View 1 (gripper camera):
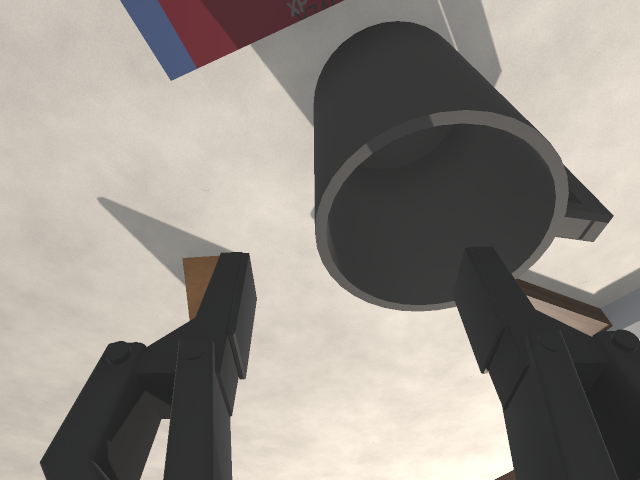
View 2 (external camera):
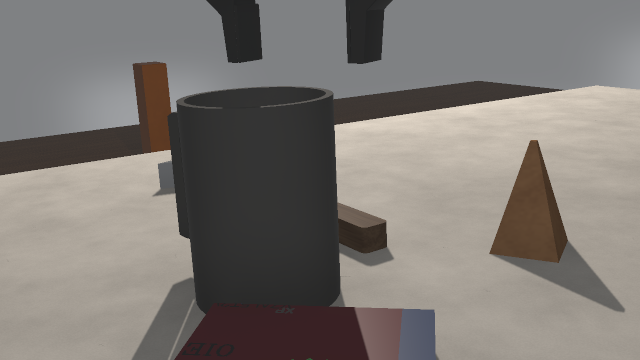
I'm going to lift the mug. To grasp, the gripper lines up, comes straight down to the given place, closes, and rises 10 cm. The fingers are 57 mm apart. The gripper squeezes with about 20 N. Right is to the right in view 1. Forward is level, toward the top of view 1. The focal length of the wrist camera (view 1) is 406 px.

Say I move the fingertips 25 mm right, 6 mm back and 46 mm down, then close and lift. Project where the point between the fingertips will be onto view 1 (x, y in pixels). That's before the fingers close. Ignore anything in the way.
(411, 199)

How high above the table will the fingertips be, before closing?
74 mm

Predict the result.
A finger hits the mug on the way in.

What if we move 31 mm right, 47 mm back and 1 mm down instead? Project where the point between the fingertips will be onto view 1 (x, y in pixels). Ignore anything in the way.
(435, 365)

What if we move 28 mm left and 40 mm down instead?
(268, 196)

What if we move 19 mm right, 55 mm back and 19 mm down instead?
(390, 338)

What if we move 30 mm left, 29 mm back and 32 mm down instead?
(266, 269)

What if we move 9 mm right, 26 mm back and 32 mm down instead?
(368, 264)

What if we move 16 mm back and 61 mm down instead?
(341, 201)

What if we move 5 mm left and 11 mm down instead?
(337, 249)

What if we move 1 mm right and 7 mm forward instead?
(362, 256)
